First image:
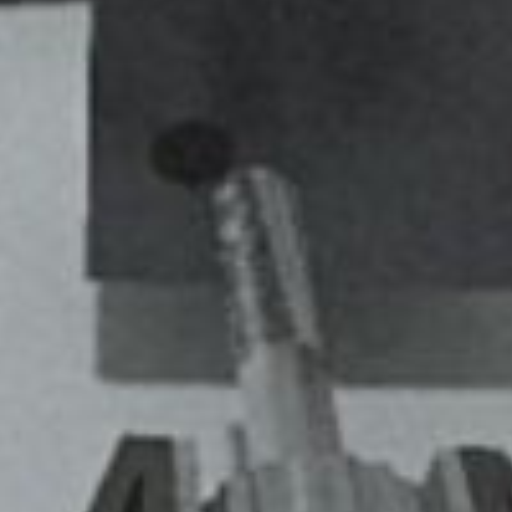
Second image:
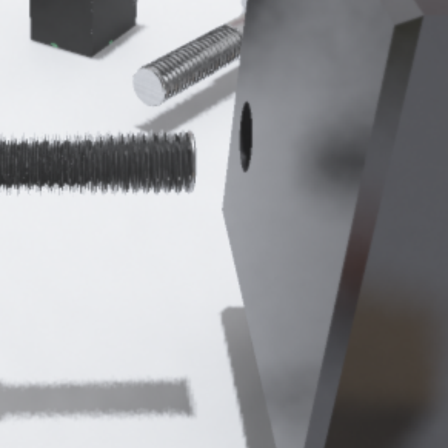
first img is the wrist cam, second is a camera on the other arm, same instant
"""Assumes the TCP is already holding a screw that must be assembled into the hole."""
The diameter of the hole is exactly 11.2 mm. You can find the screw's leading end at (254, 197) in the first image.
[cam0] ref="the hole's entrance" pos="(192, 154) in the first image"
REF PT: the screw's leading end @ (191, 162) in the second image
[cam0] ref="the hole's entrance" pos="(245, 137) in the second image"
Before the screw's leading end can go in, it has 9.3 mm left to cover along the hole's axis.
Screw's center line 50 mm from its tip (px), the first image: (303, 505)
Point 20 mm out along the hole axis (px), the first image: (199, 250)
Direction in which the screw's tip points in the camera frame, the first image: [-0.01, -0.67, 0.75]
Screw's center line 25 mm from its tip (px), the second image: (26, 164)
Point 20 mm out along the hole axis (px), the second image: (118, 137)
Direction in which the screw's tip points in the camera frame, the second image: [1.00, -0.02, 0.03]
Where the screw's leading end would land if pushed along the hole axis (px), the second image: (253, 162)
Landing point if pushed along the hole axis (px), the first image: (248, 155)

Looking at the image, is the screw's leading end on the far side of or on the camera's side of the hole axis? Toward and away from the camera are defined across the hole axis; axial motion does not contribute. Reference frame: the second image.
Camera's side

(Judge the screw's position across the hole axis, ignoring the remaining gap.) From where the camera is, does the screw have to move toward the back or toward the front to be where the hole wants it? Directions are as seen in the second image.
back

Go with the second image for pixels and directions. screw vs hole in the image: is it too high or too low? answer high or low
low

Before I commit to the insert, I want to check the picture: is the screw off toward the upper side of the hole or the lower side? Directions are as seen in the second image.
It's off toward the lower side in the picture.

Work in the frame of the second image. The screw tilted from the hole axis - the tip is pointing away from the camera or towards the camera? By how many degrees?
Away, 1°

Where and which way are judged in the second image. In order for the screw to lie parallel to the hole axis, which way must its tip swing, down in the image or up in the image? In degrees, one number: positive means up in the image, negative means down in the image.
-1

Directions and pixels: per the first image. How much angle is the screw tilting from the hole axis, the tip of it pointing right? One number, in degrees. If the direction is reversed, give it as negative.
-1

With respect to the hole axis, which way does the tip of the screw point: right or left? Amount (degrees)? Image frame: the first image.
Left, 1°

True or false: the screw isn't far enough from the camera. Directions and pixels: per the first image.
False

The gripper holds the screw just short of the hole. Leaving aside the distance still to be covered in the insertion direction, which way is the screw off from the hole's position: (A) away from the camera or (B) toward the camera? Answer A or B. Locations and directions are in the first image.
A
